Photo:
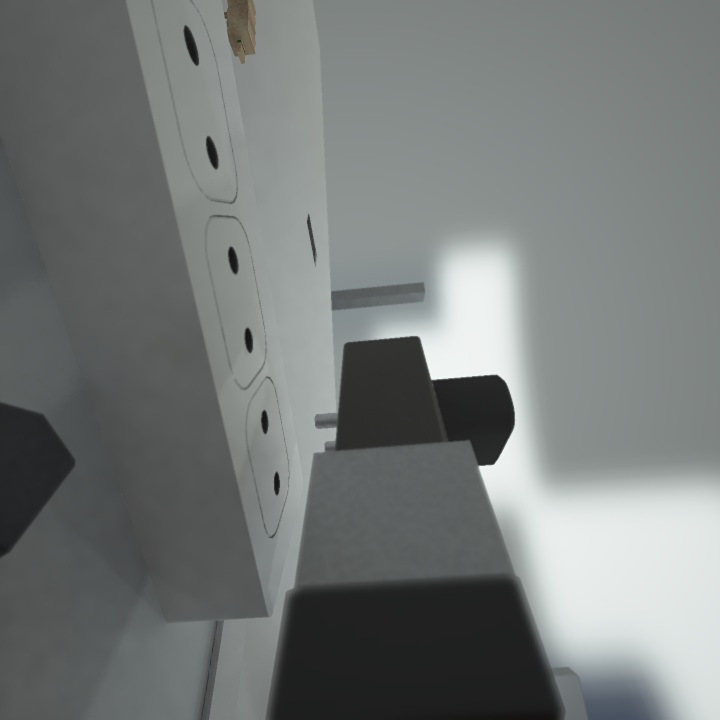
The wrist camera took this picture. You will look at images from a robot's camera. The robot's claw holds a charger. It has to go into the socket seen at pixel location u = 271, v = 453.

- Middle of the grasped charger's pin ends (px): [320, 435]
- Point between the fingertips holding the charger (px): [389, 420]
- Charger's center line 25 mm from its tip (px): [399, 429]
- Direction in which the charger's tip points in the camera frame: [-1.00, 0.09, 0.03]
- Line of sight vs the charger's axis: 82°
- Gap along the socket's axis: 10.7 mm
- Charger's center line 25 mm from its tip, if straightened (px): [400, 429]
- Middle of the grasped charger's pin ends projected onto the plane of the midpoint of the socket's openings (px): [287, 438]
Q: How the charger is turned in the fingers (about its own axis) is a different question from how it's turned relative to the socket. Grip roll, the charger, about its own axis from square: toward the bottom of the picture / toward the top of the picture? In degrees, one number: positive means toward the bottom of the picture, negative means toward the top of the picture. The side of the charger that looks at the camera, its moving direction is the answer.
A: 23
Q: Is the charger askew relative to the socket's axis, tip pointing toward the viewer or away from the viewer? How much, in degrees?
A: 1° toward
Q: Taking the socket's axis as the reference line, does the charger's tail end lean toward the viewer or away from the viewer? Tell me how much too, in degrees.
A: 1° away
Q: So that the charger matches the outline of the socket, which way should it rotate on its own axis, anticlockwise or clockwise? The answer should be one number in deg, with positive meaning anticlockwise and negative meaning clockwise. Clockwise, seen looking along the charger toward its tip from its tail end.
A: -35
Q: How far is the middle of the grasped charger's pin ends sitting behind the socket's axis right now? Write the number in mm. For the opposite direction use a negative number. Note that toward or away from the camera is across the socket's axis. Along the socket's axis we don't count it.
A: 18.6
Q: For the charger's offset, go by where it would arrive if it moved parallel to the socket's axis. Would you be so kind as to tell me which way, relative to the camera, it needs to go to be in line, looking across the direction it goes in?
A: Toward the camera
